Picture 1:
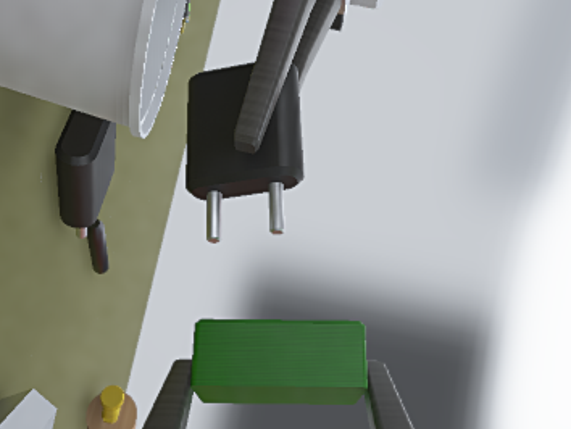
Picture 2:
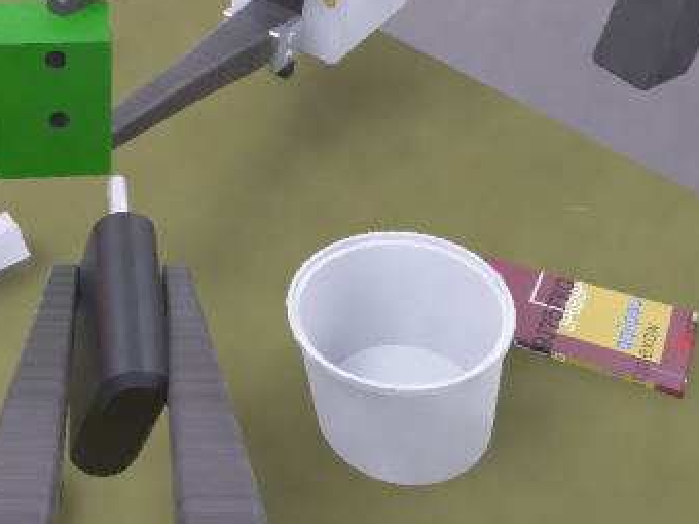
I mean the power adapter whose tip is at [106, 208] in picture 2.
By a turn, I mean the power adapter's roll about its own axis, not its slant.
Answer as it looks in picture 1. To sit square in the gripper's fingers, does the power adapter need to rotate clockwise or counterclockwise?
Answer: Clockwise
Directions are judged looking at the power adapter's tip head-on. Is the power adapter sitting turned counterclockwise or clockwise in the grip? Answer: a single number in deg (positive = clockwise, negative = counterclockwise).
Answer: -14
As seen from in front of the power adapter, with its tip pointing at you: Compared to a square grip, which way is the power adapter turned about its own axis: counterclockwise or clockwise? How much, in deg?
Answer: Counterclockwise, 14°
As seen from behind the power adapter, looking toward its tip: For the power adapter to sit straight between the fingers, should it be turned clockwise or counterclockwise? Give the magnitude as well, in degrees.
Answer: Counterclockwise, 14°
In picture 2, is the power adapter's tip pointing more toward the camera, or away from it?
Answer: Away
